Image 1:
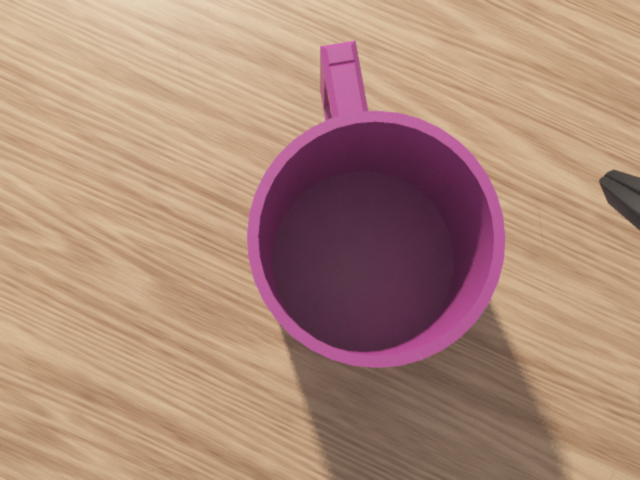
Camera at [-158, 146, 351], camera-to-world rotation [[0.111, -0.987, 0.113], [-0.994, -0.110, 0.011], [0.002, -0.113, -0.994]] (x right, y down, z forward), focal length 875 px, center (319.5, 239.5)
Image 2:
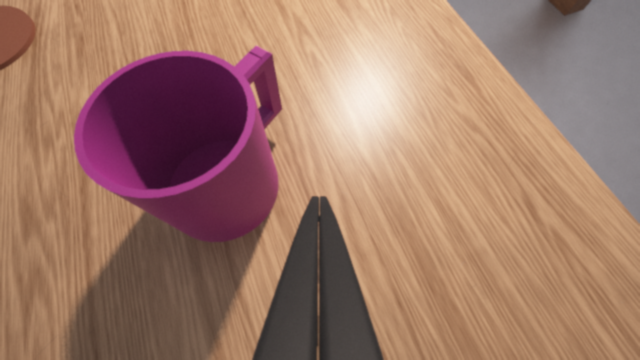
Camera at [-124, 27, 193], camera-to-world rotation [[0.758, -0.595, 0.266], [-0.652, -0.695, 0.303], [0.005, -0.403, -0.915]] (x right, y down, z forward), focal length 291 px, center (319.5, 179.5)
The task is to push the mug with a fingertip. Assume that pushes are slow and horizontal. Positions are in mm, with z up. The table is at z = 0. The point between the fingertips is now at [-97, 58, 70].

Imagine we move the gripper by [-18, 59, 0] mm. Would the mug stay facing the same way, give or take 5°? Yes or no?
Yes
